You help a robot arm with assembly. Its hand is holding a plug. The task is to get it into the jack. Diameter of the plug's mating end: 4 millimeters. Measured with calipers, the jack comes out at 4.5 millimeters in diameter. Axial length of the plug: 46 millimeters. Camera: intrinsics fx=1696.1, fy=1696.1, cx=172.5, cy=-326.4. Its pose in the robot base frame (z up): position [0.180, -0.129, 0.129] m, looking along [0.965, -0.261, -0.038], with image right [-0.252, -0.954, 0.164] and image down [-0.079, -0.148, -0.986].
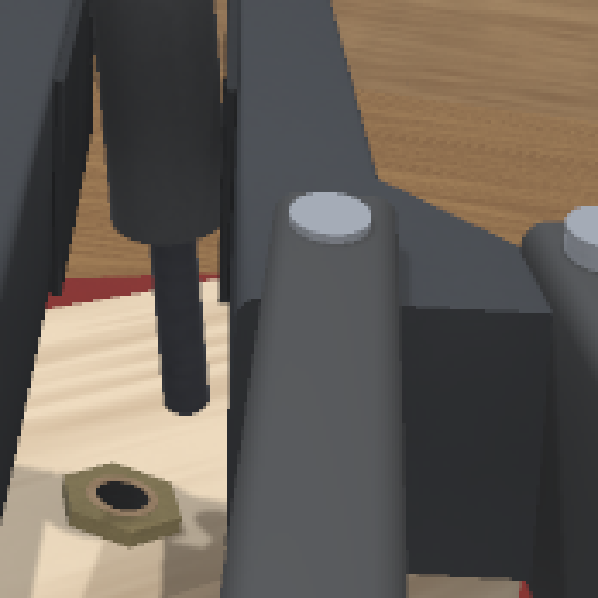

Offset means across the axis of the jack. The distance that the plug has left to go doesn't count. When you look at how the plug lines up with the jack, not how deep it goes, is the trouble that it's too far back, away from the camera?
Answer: Yes
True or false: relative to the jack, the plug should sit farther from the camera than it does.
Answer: False
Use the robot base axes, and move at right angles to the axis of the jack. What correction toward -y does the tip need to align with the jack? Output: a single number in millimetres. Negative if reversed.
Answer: -4.7
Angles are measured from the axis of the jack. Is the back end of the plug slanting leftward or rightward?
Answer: It slants leftward.
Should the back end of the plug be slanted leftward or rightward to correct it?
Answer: It should be slanted rightward.
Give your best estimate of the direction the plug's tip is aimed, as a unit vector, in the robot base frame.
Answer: [0.10, -0.27, -0.96]
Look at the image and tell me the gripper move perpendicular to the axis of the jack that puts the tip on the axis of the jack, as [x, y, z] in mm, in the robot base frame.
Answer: [-1.1, 4.7, 0.0]
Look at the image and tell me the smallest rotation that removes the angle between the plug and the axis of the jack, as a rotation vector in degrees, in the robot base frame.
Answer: [16, 6, 0]
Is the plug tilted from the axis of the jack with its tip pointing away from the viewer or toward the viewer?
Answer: Away
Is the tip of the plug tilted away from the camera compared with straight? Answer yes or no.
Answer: yes
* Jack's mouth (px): [122, 495]
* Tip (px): [187, 405]
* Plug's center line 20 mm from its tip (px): [168, 191]
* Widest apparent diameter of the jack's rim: 54 px
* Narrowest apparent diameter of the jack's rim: 28 px
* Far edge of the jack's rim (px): [124, 482]
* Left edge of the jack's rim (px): [95, 490]
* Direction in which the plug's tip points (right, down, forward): [0.08, 0.98, 0.20]
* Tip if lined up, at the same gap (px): [136, 410]
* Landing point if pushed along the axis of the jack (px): [172, 490]
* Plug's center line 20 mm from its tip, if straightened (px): [225, 177]
